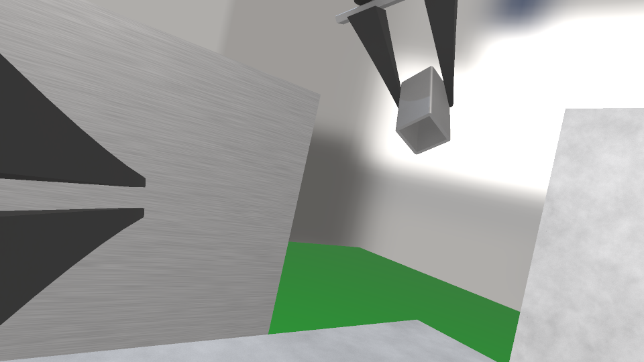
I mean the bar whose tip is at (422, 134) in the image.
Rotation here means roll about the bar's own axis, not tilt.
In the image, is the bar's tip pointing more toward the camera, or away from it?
toward
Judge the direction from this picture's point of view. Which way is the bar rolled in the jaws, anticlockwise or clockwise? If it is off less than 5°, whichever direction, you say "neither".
anticlockwise
